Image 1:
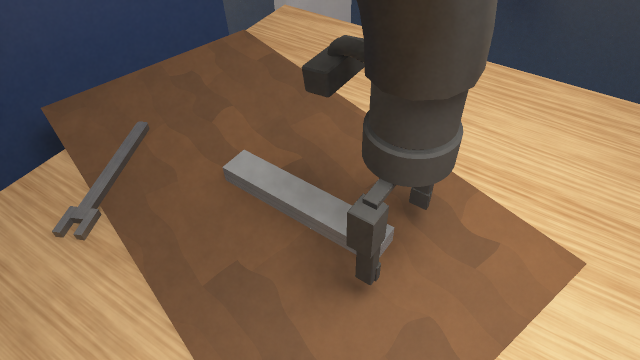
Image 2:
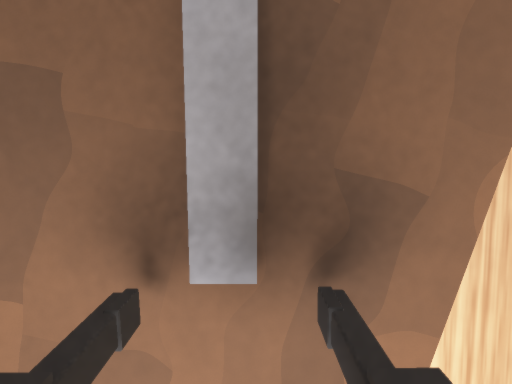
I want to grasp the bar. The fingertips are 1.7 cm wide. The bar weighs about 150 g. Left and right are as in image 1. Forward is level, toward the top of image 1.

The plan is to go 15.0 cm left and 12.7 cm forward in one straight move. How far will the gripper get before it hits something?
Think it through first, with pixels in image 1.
Path of the gripper's tip: (395, 236) to (255, 151)
Height above the table: 3.0 cm to 3.0 cm
Nothing is in the way.
Answer: All the way
